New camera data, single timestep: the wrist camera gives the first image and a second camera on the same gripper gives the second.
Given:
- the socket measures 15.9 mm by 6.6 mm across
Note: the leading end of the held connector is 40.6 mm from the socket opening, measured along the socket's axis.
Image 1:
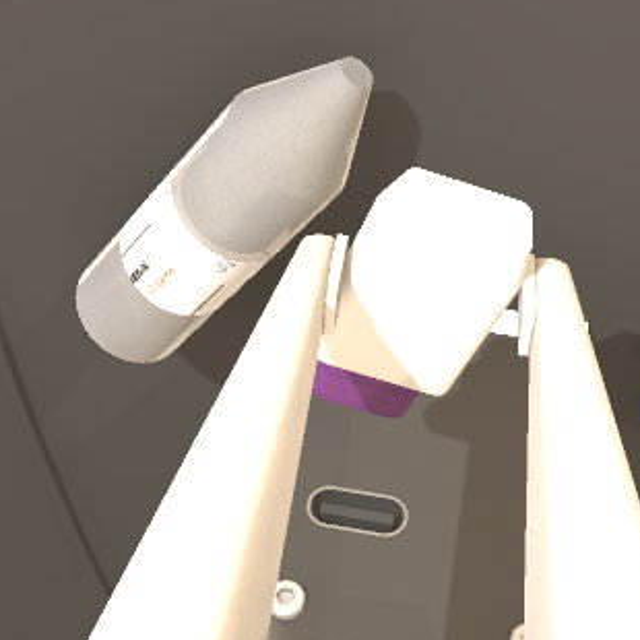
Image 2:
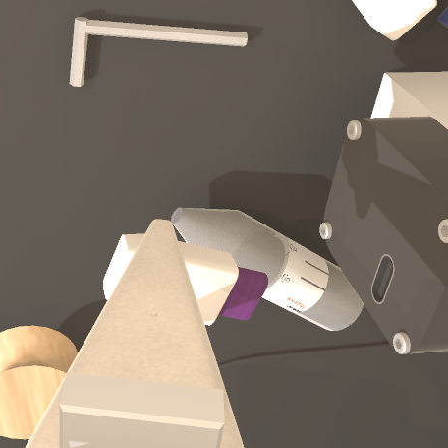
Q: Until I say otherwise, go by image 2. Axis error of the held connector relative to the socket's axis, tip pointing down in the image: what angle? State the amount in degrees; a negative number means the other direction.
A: 13.8
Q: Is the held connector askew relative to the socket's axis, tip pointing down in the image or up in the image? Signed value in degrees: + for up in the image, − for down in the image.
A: -13.8
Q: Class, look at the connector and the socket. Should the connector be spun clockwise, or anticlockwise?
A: clockwise
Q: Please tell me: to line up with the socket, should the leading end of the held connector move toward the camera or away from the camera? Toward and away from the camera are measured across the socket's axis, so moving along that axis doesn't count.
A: away
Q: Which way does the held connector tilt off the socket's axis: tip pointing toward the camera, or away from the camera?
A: away
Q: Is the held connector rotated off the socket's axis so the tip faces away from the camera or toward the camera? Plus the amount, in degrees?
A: away, 12.1°
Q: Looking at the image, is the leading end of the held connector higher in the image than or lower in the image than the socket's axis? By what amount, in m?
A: lower, 0.003 m
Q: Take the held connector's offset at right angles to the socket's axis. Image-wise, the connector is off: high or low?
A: Low
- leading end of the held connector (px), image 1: (357,391)
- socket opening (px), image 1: (357,511)
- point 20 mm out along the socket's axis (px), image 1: (358,444)
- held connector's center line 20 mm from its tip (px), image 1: (405,313)
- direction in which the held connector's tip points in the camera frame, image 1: [-0.31, 0.62, 0.72]
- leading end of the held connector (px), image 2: (255,296)
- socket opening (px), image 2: (382,279)
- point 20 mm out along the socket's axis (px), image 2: (318,283)
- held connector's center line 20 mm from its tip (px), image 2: (191,283)
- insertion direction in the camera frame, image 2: [0.99, -0.05, 0.13]
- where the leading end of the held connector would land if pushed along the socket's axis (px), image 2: (390,287)
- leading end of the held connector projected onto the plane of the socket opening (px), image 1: (355,535)
